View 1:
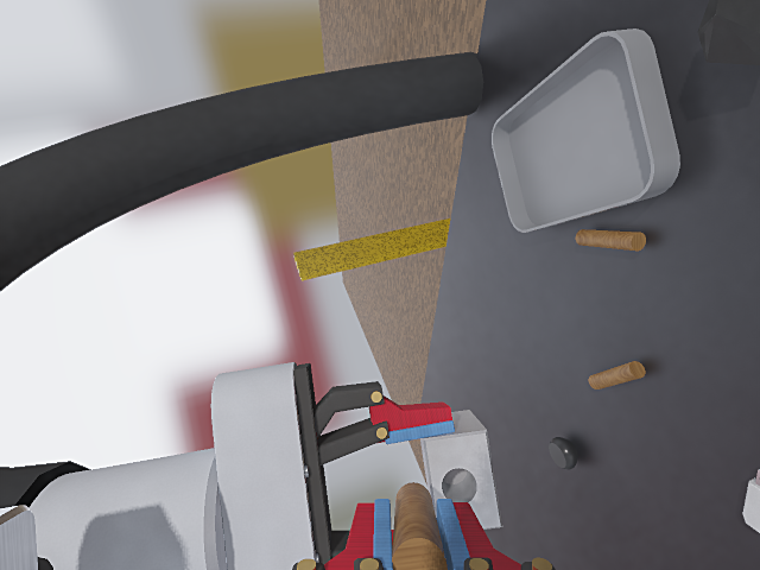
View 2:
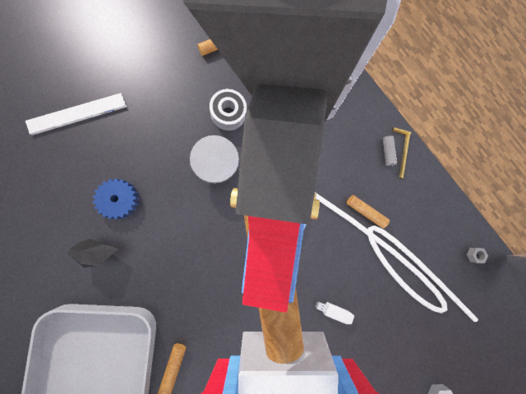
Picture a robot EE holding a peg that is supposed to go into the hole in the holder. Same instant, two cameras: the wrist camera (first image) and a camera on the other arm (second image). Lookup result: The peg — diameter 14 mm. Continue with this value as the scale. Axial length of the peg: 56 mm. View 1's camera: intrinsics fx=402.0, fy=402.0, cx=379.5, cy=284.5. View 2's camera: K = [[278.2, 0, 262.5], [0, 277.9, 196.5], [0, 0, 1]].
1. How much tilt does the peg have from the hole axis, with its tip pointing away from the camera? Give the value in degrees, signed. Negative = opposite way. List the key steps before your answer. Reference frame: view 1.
If it were straight, the peg would be seen about 24° from end-on
It's seen about 15° from end-on
Its tail end leans 24 - 15 = 9° closer to the camera, so its tip points farther from the camera
So: 9
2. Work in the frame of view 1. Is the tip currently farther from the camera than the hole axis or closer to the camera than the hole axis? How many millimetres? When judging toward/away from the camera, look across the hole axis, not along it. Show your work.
View 1: tip at (413, 502), hole at (459, 486)
View 2: tip at (284, 349), hole at (288, 351)
Let g be the gap along the axis, d the offset away from view 1's camera, and s the offset to the right in view 1
s ≈ -19.2 mm
In view 1 it looks -1.0 mm out along the axis: 0.39 g + 0.91 d + 0.12 s = -1.0
In view 2 it looks 0.8 mm out along the axis: 0.8 g + 0.13 d + 0.59 s = 0.8
Solving: g = 16.0 mm, d = -5.4 mm
So: Closer, 5.4 mm
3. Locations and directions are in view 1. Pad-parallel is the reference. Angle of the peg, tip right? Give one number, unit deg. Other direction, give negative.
3
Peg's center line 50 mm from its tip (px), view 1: (418, 559)
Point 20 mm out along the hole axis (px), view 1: (468, 508)
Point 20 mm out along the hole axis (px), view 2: (288, 309)
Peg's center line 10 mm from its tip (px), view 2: (281, 324)
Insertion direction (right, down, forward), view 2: [0.00, 0.99, 0.14]
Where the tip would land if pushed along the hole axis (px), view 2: (284, 388)
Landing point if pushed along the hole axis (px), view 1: (411, 485)
